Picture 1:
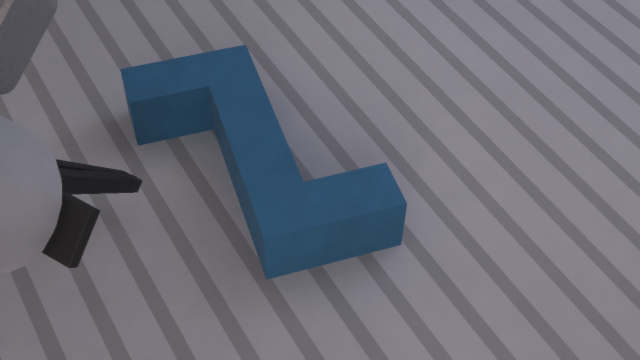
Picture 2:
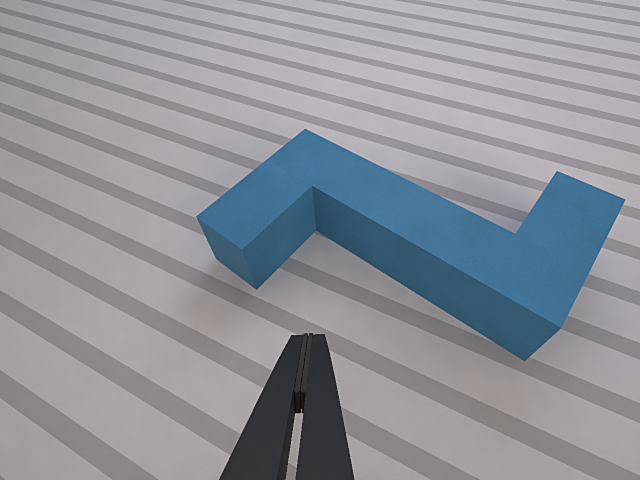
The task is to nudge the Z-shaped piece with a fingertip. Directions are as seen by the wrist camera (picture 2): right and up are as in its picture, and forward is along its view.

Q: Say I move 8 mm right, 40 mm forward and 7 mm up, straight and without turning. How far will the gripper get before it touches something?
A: About 21 mm
